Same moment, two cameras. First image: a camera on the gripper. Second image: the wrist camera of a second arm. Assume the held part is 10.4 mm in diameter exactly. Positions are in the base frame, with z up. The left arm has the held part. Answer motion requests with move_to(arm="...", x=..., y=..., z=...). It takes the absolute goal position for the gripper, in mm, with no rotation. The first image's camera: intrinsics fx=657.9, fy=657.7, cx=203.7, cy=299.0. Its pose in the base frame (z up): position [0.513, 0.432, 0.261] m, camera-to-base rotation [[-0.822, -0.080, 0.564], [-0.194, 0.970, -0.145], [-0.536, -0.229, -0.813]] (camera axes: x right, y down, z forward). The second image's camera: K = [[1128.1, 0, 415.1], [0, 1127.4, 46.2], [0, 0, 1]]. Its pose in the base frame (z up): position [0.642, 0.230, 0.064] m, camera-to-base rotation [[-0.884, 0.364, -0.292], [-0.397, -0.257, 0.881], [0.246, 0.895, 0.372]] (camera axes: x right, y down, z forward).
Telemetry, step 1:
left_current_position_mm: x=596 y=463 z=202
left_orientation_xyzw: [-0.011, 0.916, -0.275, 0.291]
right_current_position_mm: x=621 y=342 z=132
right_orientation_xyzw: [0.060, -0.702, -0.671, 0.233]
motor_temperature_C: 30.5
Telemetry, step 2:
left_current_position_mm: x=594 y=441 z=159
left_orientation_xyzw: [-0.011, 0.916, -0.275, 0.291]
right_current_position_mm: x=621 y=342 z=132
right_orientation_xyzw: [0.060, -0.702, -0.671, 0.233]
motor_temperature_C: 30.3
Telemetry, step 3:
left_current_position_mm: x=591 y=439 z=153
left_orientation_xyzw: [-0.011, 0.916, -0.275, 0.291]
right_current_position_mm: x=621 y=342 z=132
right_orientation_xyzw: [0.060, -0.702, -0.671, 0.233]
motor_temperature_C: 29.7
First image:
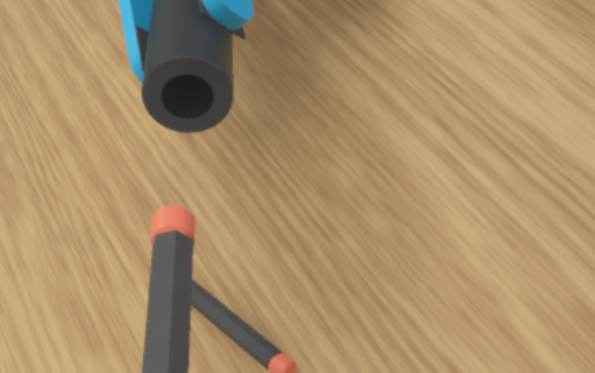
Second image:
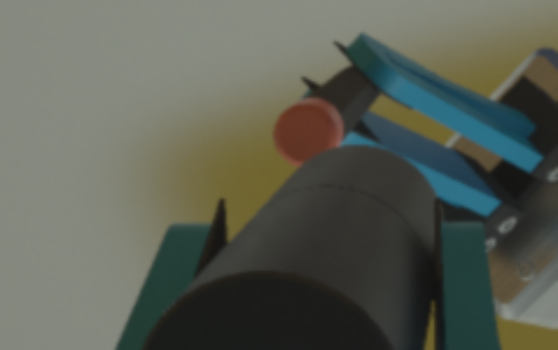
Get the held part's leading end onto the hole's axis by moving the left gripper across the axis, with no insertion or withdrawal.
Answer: move_to(arm="left", x=583, y=432, z=163)
